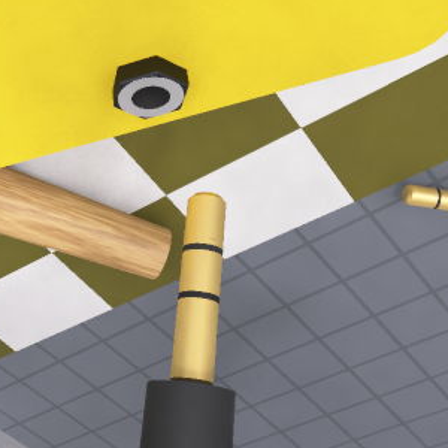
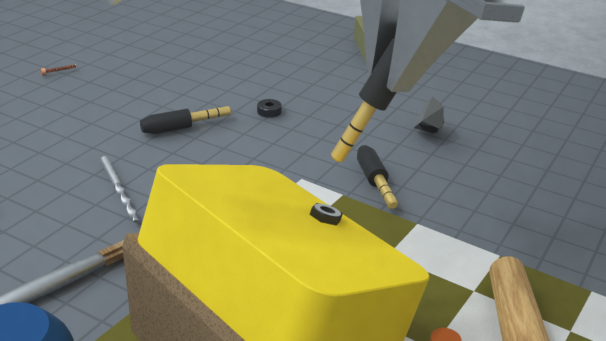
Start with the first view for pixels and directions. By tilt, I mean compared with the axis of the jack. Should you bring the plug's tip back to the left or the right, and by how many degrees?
The left, 12°

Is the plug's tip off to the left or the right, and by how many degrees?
The right, 12°

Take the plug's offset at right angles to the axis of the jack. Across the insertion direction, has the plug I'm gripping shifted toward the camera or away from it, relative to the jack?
It has shifted away from the camera.

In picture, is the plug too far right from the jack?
Yes

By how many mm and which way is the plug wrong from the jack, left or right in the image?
7.5 mm right

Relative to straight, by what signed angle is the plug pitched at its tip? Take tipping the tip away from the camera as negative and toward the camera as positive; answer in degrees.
+6°

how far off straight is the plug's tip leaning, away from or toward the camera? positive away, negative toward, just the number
-6°

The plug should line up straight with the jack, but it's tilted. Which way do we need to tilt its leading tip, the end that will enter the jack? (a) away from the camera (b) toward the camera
a
